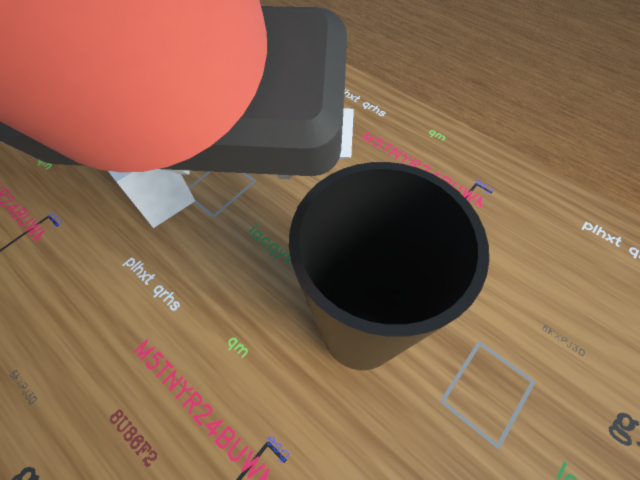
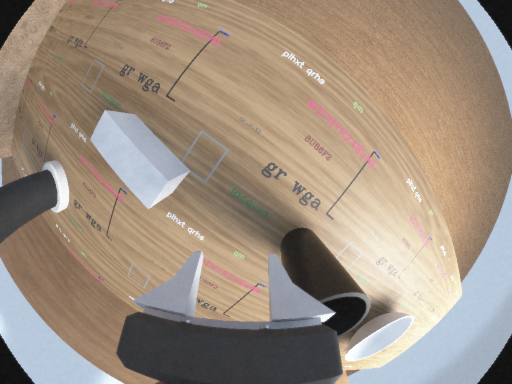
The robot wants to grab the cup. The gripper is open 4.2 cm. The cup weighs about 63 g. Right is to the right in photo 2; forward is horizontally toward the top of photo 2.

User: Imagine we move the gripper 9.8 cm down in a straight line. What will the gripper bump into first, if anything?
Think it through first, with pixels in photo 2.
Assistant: Path of the gripper's tip: [234, 255] to [243, 204]
Height above the table: 8.6 cm to -1.2 cm
After 0.7 cm, a finger hits the cup at [312, 304].
Answer: The cup
